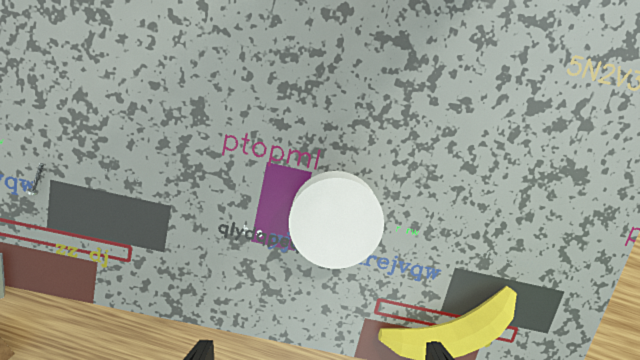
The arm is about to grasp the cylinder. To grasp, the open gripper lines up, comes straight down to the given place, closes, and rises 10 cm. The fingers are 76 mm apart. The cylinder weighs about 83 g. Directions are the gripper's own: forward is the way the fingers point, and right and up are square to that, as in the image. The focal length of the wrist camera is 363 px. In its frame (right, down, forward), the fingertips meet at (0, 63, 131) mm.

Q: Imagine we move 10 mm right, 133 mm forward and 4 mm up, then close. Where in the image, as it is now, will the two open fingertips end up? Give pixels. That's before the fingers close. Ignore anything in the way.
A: (281, 223) and (387, 224)

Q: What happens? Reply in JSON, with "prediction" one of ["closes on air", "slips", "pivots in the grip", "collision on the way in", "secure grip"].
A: {"prediction": "secure grip"}

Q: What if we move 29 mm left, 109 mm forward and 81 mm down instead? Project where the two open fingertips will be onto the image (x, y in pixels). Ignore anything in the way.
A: (224, 349) and (332, 349)

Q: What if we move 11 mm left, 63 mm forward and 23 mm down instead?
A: (230, 312) and (369, 313)

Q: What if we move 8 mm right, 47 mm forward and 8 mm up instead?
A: (257, 273) and (414, 274)
